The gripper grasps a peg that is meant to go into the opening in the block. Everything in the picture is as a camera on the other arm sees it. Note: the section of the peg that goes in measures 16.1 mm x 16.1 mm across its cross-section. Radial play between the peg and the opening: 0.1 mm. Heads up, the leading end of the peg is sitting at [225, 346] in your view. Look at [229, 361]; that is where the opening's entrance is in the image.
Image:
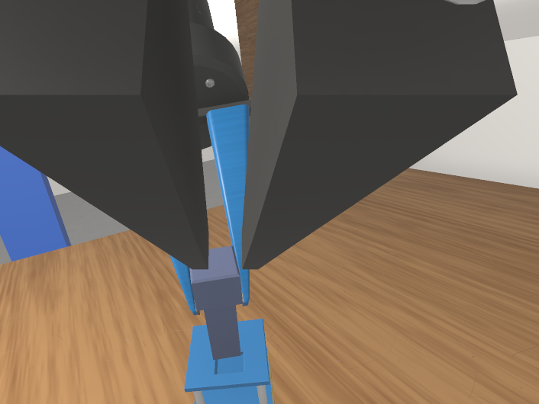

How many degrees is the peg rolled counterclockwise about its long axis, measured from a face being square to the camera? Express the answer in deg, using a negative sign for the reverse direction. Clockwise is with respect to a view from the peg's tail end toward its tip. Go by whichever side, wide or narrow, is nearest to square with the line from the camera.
1
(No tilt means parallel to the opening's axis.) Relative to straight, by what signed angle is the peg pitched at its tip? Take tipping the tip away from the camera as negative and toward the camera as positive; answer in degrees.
-11°
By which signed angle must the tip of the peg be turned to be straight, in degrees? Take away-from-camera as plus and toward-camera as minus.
-11°
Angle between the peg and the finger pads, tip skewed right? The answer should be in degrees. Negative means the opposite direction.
-2
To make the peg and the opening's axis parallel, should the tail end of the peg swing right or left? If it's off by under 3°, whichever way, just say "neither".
neither
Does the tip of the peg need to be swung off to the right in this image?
Yes.
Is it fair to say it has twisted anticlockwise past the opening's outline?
Yes
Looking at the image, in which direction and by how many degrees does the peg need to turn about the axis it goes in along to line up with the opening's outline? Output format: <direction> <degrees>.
clockwise 7
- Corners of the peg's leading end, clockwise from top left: [210, 337], [236, 333], [241, 355], [213, 360]
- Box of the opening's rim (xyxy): [216, 350, 243, 373]
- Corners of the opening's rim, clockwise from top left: [217, 353], [242, 350], [243, 370], [216, 373]
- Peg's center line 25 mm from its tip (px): [221, 318]
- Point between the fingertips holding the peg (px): [220, 308]
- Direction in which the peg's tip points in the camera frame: [0.09, 0.75, 0.66]
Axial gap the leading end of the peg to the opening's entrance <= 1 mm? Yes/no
No
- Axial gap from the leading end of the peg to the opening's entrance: 13.0 mm
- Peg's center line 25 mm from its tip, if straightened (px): [218, 313]
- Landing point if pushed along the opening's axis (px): [228, 362]
